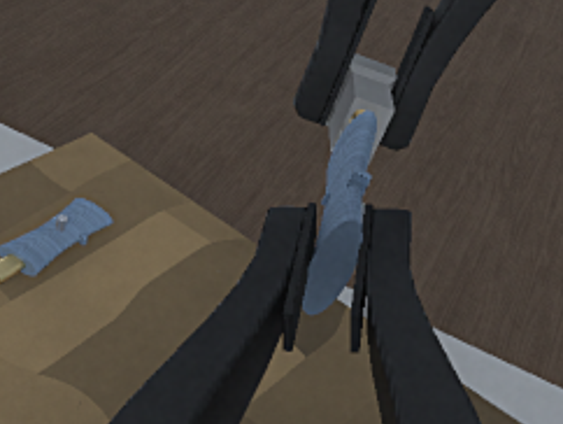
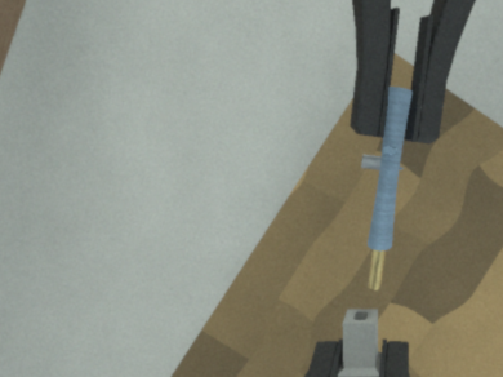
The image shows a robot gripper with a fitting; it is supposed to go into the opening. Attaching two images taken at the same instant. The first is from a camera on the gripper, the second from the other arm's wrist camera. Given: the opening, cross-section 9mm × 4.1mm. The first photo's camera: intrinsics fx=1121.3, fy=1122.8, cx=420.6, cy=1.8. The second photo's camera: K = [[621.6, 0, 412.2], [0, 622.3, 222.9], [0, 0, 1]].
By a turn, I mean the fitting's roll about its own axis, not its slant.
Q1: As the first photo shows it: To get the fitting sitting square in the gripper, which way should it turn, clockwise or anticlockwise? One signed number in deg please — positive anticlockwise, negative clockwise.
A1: 24

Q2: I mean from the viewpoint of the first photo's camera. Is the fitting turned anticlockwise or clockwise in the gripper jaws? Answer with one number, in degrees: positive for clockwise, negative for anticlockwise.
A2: 24

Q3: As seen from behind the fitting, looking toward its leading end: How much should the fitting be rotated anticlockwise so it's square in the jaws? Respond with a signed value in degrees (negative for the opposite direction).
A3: 24
